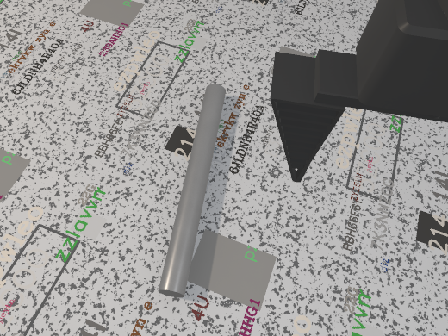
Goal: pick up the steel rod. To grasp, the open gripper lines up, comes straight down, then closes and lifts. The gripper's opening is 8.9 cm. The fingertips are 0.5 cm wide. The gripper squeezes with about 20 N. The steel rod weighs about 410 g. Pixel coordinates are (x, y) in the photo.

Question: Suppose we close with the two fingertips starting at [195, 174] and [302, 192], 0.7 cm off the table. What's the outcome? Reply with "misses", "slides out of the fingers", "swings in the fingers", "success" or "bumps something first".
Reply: bumps something first
